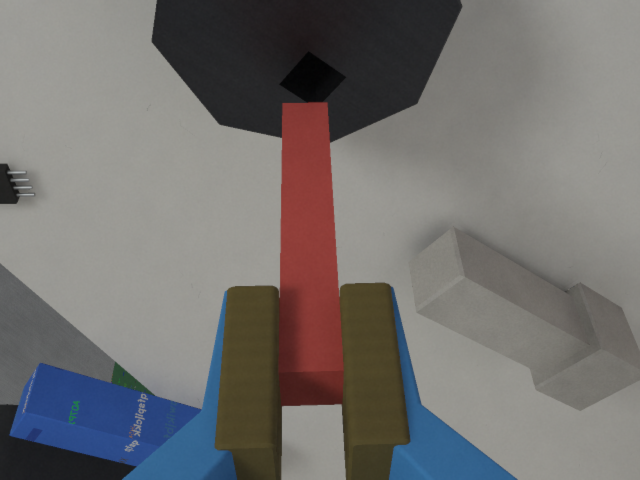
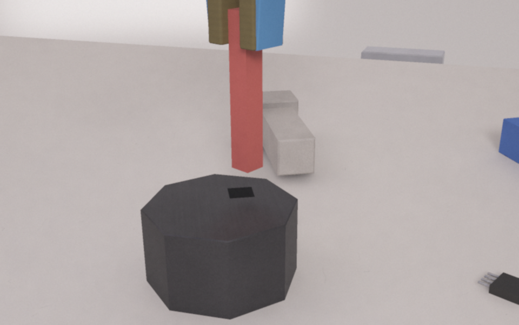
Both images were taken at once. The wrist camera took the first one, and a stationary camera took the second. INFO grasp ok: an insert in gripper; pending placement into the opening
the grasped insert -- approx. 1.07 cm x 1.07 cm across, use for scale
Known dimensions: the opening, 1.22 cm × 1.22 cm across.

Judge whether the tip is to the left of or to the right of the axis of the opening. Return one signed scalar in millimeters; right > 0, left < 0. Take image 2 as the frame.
3.4

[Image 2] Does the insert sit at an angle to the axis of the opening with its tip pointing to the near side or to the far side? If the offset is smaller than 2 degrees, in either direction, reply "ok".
ok
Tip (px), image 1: x=305, y=121
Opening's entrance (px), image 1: x=312, y=80
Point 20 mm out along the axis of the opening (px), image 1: x=314, y=129
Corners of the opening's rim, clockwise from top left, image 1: x=308, y=50, x=346, y=77, x=316, y=108, x=278, y=84
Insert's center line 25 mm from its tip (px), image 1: x=306, y=190
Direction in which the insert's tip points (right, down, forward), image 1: [-0.03, -0.72, 0.69]
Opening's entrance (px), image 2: x=240, y=192
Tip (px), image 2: x=247, y=167
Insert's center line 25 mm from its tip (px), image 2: x=246, y=117
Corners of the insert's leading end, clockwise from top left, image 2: x=231, y=167, x=247, y=161, x=262, y=166, x=247, y=173
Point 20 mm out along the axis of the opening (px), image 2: x=240, y=154
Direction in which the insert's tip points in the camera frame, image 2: [0.01, 0.93, 0.37]
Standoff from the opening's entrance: 13.1 mm
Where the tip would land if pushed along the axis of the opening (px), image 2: x=247, y=192
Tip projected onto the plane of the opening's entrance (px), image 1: x=304, y=89
